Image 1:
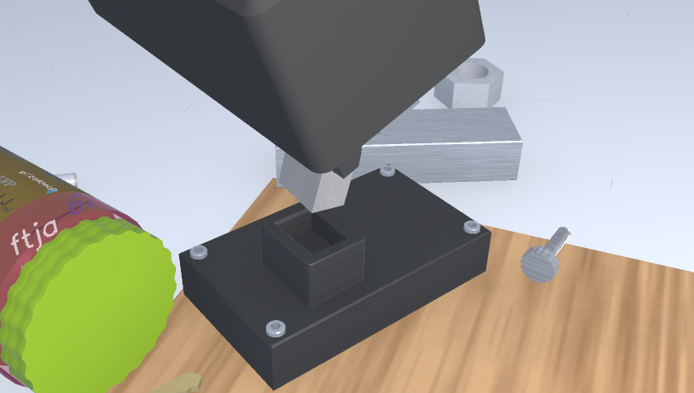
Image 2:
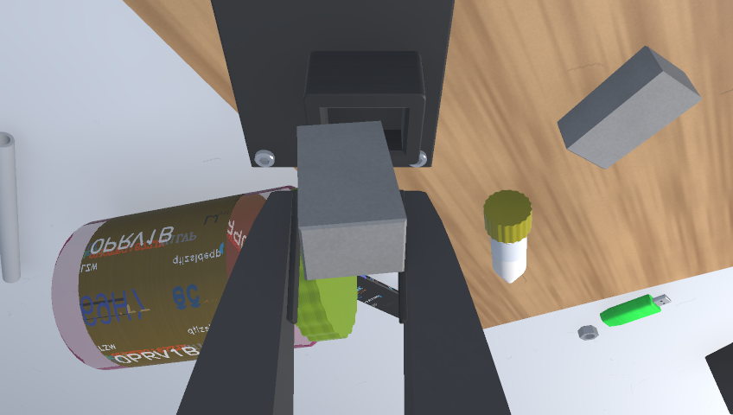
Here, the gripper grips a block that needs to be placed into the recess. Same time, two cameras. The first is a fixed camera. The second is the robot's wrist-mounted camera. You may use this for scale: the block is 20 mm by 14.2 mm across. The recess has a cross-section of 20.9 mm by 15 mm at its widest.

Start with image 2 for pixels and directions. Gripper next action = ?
Tilt the block's tail end 6 degrees to the left and 11 degrees away from the viewer, pivoting on its leading end. Move the block 6.2 mm to the right and 3.8 mm away from the viewer. Then slide it straight in.
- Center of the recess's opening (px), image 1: (311, 229)
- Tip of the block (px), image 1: (310, 194)
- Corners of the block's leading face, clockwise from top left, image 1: (280, 182), (309, 176), (341, 205), (311, 213)
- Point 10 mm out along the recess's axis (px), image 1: (311, 206)
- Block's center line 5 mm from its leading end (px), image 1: (313, 182)
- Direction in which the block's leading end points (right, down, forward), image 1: [-0.24, 0.82, 0.53]
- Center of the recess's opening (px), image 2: (364, 132)
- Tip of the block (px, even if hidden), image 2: (340, 147)
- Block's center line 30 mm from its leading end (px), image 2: (350, 226)
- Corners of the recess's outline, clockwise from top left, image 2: (323, 110), (405, 110), (402, 153), (327, 153)
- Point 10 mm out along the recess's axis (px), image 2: (364, 159)
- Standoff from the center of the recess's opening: 9.9 mm
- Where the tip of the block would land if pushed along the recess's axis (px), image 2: (341, 121)
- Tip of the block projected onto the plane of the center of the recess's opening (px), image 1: (310, 217)
